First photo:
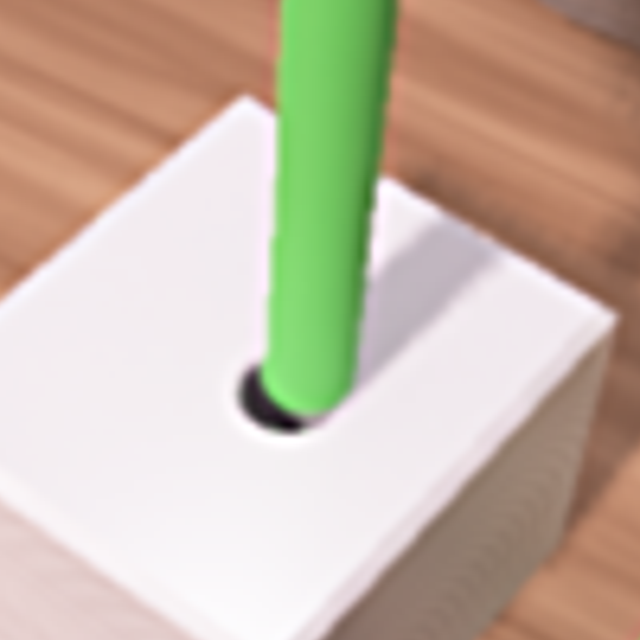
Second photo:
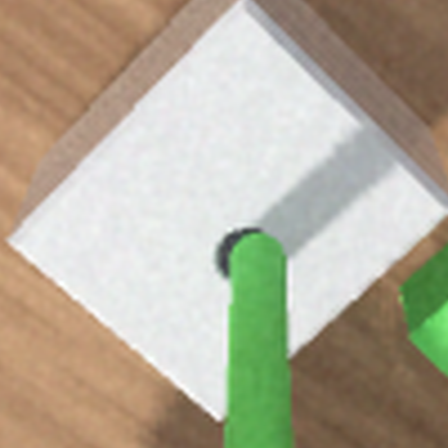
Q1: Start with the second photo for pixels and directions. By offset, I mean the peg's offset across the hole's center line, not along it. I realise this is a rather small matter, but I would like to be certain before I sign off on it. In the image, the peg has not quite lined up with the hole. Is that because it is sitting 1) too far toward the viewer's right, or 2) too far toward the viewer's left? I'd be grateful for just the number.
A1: 1

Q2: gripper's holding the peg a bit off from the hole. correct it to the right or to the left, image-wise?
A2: to the left

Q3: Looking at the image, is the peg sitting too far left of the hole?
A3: No

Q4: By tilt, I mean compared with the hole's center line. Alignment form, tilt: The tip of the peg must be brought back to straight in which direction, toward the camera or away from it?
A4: The tip must be brought back 3.5° away from the camera.

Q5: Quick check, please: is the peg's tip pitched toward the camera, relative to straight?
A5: Yes
